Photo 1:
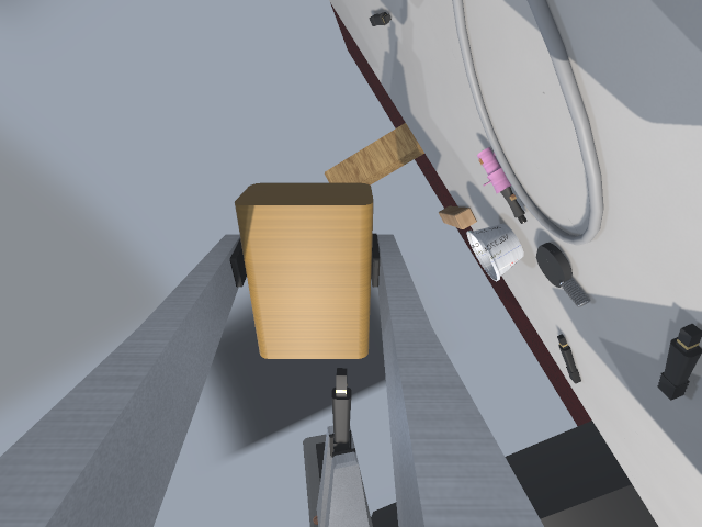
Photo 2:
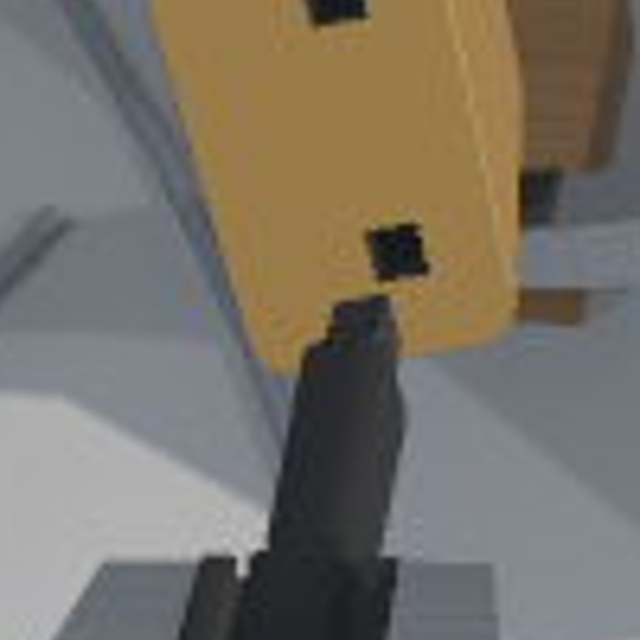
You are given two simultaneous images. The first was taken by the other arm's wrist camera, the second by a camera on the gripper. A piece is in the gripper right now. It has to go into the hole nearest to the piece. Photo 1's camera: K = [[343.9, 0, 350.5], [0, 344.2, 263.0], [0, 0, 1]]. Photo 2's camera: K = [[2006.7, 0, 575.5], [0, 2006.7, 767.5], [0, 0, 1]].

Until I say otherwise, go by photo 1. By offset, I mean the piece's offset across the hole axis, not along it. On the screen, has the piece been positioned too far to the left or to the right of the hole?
It has been positioned too far to the left.
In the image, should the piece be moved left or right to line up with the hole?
Right
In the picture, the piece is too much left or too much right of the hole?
Too much left
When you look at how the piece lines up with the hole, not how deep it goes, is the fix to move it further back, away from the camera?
No
